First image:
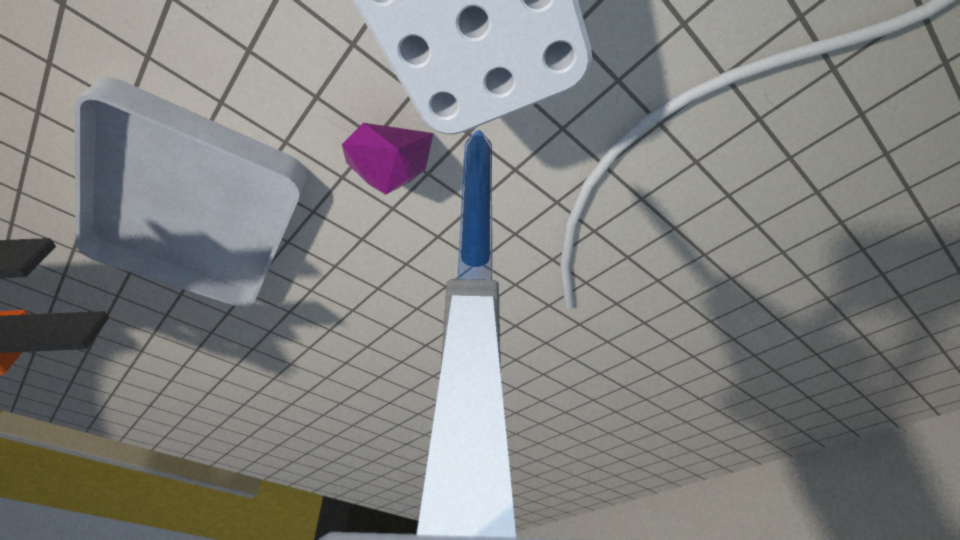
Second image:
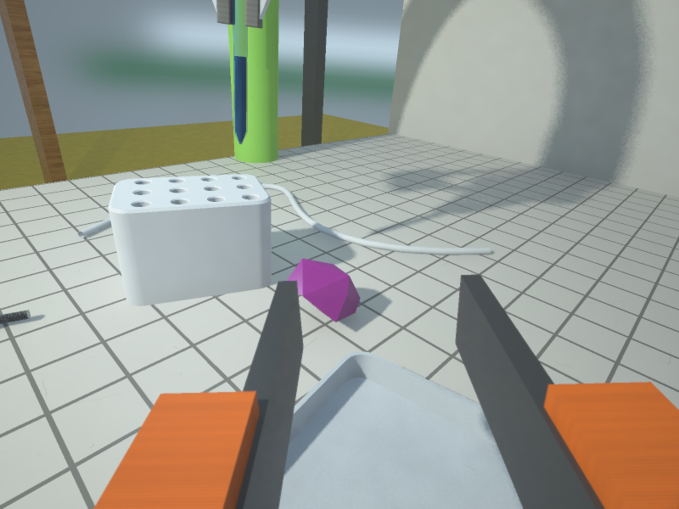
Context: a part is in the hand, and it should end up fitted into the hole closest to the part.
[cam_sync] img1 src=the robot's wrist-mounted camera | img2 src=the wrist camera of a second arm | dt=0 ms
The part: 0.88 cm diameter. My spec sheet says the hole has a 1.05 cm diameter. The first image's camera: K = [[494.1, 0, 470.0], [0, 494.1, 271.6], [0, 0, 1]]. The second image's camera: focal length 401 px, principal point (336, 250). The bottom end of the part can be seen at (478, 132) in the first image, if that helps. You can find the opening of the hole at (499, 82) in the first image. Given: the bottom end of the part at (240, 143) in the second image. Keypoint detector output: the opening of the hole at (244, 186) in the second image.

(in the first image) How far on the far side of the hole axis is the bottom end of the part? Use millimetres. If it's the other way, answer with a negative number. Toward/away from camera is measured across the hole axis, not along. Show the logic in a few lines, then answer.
The first image: leading end at (478, 132), hole at (499, 82)
The second image: leading end at (240, 143), hole at (244, 186)
Let g be the gap along the axis, d the offset away from the first image's camera, and s the offset to the right in the first image
s ≈ -7.4 mm
In the first image it looks 14.9 mm out along the axis: 0.45 g + 0.89 d + 0.04 s = 14.9
In the second image it looks 29.4 mm out along the axis: 0.95 g - 0.07 d + 0.3 s = 29.4
Solving: g = 33.3 mm, d = 0.2 mm
=> 0.2

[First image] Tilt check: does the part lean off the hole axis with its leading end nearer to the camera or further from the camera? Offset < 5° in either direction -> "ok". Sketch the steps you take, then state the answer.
If it were straight, the part would be seen about 32° from end-on
It's seen about 34° from end-on
Its rear end leans 34 - 32 = 2° further from the camera, so its leading end points nearer to the camera
=> ok

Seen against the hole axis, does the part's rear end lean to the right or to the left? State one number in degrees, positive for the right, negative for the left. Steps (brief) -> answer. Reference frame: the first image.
Leading end at (478, 132)
50 mm back along its center line: (475, 243)
If it were straight, that would be at (476, 238)
The difference has a component of 1.1 px to the left
At about 3.8 px/mm, that's 1.1 / 3.8 = 0.3 mm
Its rear end leans asin(0.3 / 50) = 0° that way
=> 0
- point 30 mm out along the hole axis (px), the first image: (501, 126)
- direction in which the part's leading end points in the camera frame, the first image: [0.03, -0.77, 0.64]
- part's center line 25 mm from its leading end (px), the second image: (240, 106)
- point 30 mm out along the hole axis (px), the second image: (243, 146)
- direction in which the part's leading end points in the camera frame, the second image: [-0.11, 0.89, 0.45]
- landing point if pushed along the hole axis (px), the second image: (242, 189)
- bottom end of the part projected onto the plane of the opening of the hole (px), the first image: (479, 83)

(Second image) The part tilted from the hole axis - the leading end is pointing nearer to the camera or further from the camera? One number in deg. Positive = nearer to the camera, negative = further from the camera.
-1

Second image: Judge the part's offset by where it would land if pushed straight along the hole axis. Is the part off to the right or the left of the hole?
It's off to the left.
